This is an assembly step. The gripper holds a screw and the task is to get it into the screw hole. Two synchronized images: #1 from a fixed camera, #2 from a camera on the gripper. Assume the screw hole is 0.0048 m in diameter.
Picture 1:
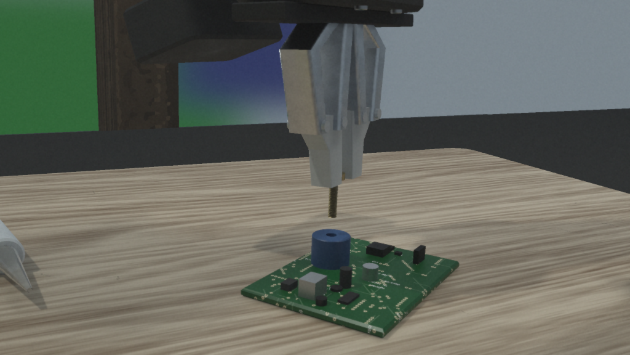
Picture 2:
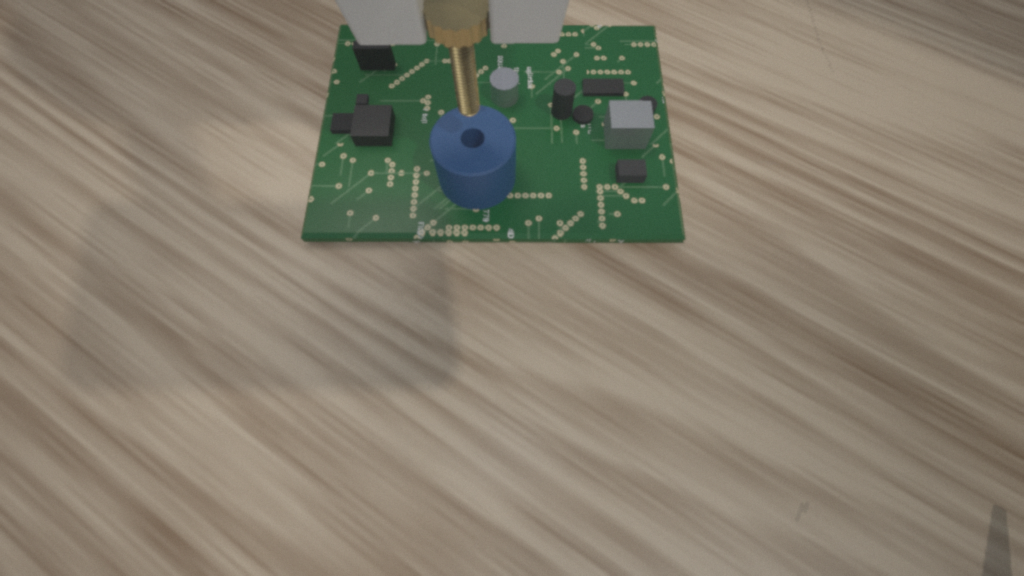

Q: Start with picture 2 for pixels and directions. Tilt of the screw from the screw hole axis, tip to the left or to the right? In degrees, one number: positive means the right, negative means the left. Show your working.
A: Tip at (468, 108)
10 mm back along its center line: (463, 63)
If it were straight, that would be at (463, 63)
The difference has a component of 0.1 px to the left
At about 6.24 px/mm, that's 0.1 / 6.24 = 0.0 mm
Its upper end leans asin(0.0 / 10) = 0° that way
Answer: 0
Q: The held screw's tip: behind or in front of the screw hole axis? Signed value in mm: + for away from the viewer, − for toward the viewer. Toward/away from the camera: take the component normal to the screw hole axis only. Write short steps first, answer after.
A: Picture 2: tip at (468, 108), screw hole at (472, 138)
Picture 1: tip at (332, 216), screw hole at (331, 234)
Let g be the gap along the axis, d the offset away from picture 2's camera, and s the offset to the right in picture 2
s ≈ 0.0 mm
In picture 2 it looks 5.1 mm out along the axis: 0.63 g + 0.78 d = 5.1
In picture 1 it looks 7.8 mm out along the axis: 0.95 g - 0.11 d - 0.3 s = 7.8
Solving: g = 8.2 mm, d = -0.1 mm
Answer: -0.1
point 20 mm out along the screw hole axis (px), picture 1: (333, 191)
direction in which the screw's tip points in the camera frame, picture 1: [-0.04, 0.97, 0.22]
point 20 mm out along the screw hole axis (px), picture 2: (462, 54)
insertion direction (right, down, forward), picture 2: [0.00, 0.35, 0.94]
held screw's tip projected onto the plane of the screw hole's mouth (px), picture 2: (472, 138)
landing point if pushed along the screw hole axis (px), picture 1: (331, 234)
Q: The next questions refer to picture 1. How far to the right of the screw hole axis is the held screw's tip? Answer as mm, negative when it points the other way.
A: 0.0
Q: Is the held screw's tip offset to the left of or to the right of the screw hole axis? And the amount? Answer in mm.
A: 0.0 mm
